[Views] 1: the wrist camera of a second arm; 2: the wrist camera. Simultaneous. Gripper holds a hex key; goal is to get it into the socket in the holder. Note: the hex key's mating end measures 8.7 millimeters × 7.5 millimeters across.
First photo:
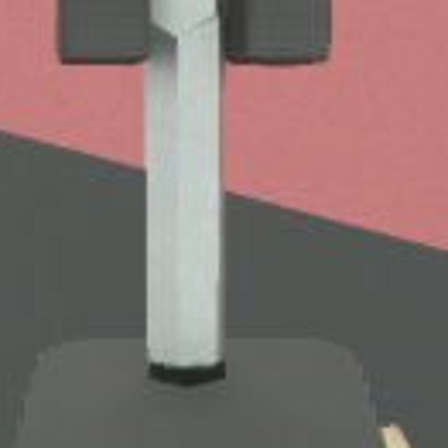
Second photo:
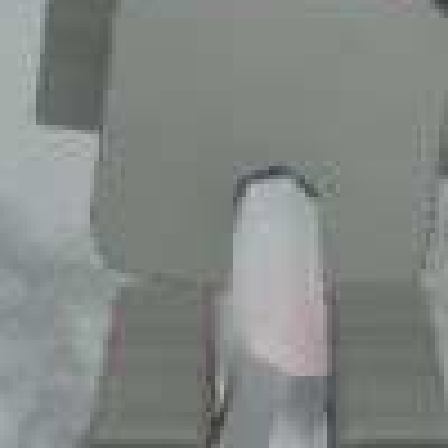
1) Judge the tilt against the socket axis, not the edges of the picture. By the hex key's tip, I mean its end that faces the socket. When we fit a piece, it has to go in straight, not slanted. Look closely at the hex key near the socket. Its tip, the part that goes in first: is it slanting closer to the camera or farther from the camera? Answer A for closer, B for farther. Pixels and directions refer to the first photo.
A
